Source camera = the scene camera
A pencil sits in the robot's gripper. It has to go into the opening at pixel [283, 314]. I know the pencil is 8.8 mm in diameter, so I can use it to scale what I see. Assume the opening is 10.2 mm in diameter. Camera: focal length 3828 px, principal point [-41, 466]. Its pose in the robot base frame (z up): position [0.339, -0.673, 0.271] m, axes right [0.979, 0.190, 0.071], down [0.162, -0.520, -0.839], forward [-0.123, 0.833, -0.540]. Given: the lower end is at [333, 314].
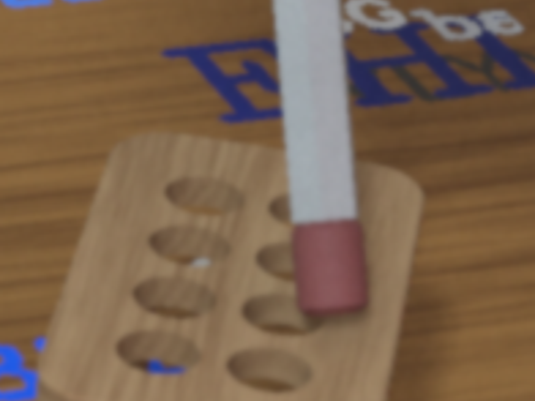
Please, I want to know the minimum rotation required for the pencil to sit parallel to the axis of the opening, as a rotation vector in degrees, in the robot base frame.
[27, 14, 0]
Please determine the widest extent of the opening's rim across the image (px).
84 px
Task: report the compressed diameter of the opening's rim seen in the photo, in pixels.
42 px
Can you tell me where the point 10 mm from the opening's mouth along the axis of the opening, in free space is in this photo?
[293, 242]
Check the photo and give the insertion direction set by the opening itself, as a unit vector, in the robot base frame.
[0.00, 0.00, -1.00]
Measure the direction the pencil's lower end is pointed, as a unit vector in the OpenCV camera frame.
[0.09, 0.99, 0.06]
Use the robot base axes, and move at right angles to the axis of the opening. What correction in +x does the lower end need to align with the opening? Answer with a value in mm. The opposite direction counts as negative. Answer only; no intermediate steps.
-6.1
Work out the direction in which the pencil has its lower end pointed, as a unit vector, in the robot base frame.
[0.24, -0.45, -0.86]
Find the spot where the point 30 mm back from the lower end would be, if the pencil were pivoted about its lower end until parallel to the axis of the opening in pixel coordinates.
[365, 92]
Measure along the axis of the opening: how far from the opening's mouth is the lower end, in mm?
1.9 mm
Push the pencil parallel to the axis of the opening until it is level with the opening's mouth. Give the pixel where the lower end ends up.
[331, 327]
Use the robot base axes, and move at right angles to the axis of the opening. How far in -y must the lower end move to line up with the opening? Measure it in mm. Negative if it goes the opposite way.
-1.2
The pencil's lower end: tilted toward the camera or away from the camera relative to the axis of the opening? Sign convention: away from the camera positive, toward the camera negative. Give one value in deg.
-28
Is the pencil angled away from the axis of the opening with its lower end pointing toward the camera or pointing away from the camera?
toward
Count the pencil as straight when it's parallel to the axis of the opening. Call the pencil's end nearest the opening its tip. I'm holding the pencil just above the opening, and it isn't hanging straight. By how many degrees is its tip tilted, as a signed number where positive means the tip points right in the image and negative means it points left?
13°
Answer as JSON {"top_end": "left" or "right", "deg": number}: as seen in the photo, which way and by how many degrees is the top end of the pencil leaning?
{"top_end": "left", "deg": 13}
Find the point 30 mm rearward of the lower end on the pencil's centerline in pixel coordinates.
[313, 65]
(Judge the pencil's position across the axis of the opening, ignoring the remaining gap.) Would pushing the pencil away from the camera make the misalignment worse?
No
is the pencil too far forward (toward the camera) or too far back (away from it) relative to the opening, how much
too far forward, 1.5 mm
